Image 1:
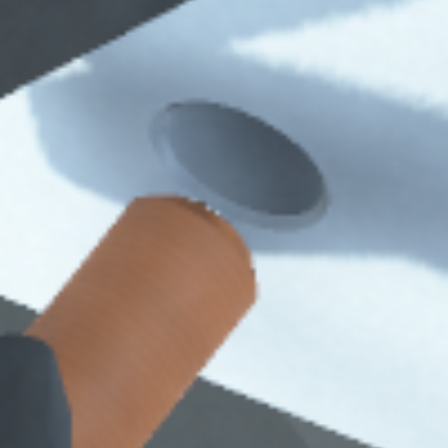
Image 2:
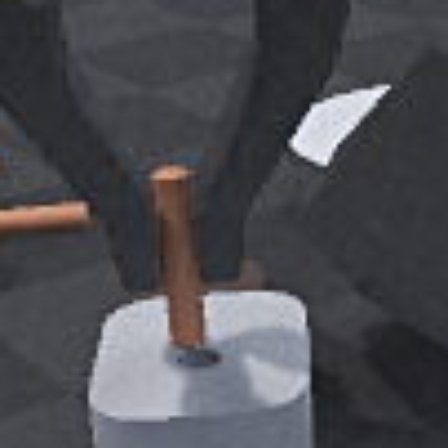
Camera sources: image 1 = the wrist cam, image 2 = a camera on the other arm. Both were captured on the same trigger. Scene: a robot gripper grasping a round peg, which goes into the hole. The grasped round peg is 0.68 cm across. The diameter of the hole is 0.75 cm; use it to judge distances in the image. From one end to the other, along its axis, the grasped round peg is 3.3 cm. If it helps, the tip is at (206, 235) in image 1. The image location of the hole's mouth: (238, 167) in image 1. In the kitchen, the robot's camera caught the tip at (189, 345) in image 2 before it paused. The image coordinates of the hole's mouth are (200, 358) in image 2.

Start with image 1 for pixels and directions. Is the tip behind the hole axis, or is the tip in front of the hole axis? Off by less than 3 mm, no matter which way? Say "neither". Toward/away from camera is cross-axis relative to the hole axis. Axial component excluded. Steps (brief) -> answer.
Image 1: tip at (206, 235), hole at (238, 167)
Image 2: tip at (189, 345), hole at (200, 358)
Let g be the gap along the axis, d the offset away from image 1's camera, and s the offset to the right in image 1
s ≈ 0.2 mm
In image 1 it looks 3.1 mm out along the axis: 0.87 g + 0.5 d = 3.1
In image 2 it looks -1.7 mm across the axis (right is positive): -0.94 d - 0.34 s = -1.7
Solving: g = 2.6 mm, d = 1.7 mm
Final answer: neither
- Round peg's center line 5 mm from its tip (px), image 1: (138, 321)
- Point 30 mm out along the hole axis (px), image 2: (185, 209)
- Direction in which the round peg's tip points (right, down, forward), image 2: [0.07, 0.97, 0.22]
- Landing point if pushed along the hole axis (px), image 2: (191, 358)
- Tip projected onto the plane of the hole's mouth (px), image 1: (232, 187)
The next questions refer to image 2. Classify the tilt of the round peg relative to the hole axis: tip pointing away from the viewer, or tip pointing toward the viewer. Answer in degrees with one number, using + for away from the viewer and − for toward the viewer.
-10
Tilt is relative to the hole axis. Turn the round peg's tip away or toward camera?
away
